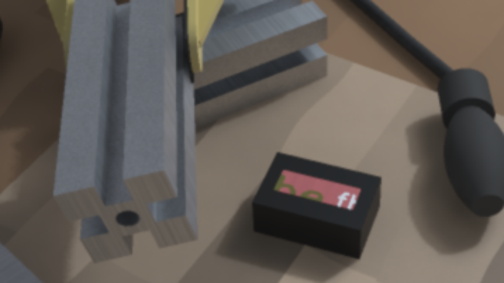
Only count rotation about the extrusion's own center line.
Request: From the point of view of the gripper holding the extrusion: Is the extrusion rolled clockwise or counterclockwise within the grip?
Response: Clockwise
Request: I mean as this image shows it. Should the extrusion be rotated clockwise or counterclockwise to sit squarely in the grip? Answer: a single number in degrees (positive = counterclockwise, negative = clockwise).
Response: -10.9
